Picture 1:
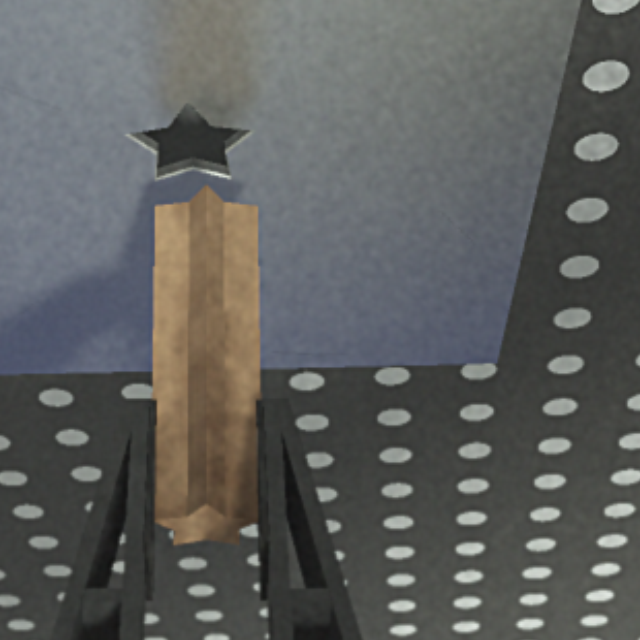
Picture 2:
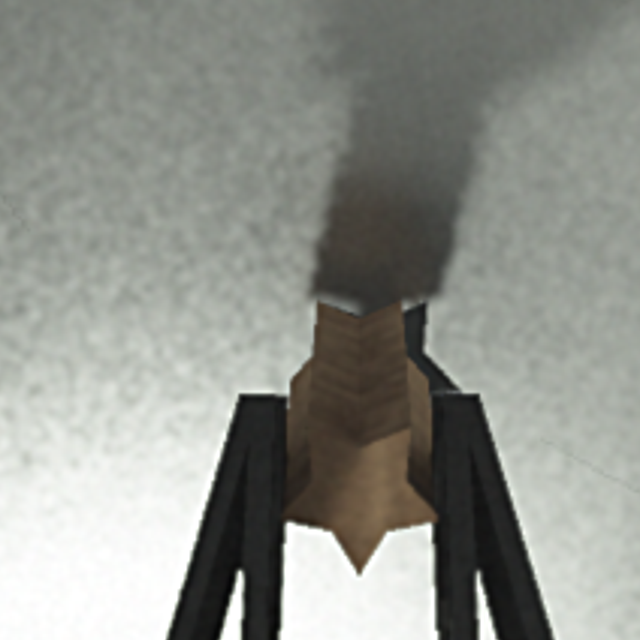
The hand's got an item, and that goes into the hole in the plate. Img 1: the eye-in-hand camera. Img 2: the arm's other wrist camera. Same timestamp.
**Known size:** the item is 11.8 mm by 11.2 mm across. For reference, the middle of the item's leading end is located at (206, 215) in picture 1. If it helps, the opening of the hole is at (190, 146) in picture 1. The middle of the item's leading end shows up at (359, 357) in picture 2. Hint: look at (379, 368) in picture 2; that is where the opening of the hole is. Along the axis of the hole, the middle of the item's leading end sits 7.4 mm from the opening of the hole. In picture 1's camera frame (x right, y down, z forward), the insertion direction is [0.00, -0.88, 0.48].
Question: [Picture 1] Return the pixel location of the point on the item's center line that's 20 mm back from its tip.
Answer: (206, 366)

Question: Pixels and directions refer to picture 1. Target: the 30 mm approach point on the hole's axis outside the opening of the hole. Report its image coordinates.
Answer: (190, 366)

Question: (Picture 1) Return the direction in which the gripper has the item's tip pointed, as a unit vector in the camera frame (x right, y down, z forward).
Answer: [0.00, -0.90, 0.44]

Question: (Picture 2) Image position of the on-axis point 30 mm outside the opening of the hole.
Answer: (381, 484)

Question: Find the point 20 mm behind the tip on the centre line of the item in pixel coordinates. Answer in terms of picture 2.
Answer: (359, 420)

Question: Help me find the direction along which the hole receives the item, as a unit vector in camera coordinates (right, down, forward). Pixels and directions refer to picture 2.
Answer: [0.00, -0.33, 0.94]

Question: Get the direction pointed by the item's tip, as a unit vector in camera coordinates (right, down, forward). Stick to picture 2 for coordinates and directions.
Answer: [0.00, -0.28, 0.96]

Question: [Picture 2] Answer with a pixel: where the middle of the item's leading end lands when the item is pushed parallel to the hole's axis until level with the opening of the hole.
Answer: (359, 332)

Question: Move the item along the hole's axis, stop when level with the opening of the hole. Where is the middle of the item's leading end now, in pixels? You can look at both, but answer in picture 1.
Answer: (206, 164)

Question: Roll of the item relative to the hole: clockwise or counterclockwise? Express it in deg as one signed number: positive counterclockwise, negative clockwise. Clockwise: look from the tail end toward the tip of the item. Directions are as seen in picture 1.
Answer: -2

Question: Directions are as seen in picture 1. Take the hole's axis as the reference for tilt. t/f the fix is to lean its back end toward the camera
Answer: true

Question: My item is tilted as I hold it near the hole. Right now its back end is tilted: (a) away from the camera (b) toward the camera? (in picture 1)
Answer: a

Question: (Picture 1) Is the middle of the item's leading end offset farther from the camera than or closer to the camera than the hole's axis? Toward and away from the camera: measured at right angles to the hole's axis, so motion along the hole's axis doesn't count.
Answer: farther

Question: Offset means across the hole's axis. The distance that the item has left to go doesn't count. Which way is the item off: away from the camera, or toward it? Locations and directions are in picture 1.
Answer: away

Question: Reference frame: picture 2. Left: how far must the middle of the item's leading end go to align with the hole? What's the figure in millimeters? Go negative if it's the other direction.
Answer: -1.8
